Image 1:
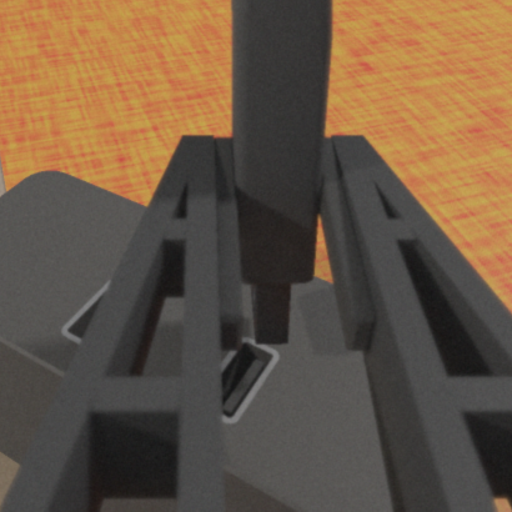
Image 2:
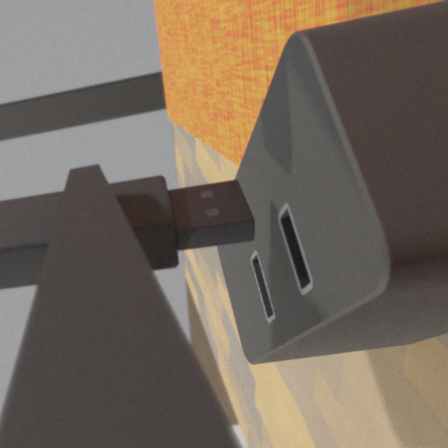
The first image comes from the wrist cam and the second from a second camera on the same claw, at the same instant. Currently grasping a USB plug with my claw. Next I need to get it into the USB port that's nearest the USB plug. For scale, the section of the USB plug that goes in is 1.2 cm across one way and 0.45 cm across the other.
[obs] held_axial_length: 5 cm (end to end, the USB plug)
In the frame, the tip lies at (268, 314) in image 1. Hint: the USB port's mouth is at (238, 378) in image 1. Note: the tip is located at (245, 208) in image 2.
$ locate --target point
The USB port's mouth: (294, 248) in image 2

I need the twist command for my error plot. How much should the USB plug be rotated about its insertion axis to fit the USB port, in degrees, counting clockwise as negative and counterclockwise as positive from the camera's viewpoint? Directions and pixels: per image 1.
-32°
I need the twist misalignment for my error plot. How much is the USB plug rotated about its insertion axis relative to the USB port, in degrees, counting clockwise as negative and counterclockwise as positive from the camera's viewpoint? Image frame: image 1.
32°
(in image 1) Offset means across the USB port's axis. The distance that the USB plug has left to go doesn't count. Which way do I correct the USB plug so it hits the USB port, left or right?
left
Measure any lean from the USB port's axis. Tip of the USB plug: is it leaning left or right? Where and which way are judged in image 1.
Right.
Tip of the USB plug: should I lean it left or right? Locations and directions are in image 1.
Left.
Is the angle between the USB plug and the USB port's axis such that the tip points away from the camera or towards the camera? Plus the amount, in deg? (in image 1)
Towards, 4°
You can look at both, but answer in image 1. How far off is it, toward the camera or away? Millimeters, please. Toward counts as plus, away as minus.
-7.1 mm
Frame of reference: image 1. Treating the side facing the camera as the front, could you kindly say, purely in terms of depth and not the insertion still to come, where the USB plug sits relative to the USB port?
Behind it
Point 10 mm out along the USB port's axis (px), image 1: (240, 330)
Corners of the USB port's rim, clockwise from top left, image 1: (244, 340), (274, 355), (231, 419), (199, 402)
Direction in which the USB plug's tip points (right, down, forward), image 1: [0.02, 0.84, 0.54]
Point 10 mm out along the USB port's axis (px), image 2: (230, 258)
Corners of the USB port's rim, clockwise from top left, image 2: (287, 207), (311, 282), (301, 290), (279, 218)
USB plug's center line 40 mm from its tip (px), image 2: (14, 241)
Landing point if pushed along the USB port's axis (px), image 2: (280, 203)
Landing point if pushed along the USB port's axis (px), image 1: (266, 340)
